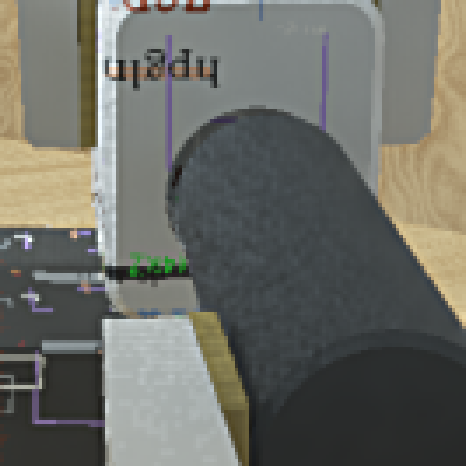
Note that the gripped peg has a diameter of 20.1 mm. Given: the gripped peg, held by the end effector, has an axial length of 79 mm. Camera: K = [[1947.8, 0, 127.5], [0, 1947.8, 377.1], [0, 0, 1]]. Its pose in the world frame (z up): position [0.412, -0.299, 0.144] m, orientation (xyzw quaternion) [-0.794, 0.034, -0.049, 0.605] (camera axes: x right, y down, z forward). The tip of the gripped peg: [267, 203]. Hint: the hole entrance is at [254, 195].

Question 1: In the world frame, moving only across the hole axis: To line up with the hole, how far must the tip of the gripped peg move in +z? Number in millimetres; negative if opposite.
-2.5
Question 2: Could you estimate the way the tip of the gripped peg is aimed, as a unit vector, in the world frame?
[0.07, 1.00, 0.06]
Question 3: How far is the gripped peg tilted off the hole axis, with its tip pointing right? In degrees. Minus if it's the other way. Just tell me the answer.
1
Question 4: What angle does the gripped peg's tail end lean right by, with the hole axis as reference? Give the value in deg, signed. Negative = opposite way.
-1
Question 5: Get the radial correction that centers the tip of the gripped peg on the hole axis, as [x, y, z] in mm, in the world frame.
[0.3, 0.1, -2.5]
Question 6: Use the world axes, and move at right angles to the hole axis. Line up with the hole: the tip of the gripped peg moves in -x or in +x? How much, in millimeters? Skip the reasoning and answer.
0.3 mm +x
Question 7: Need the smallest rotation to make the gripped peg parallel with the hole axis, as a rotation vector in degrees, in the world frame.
[0, 0, 1]
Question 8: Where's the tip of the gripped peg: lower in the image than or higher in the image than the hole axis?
higher
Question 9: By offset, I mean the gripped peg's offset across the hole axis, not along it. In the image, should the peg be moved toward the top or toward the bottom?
Bottom
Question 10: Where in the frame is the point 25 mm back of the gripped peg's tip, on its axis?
[295, 264]
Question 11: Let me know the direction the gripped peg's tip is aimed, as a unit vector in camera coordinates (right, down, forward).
[-0.04, -0.32, 0.95]
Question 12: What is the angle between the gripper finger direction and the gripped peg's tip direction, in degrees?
1
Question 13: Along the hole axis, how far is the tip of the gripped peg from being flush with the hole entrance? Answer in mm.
13.7 mm
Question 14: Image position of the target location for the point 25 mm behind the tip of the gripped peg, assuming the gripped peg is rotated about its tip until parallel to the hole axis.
[297, 264]
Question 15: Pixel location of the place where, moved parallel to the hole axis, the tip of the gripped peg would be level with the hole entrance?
[253, 174]
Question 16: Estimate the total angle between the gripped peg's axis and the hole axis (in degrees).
1
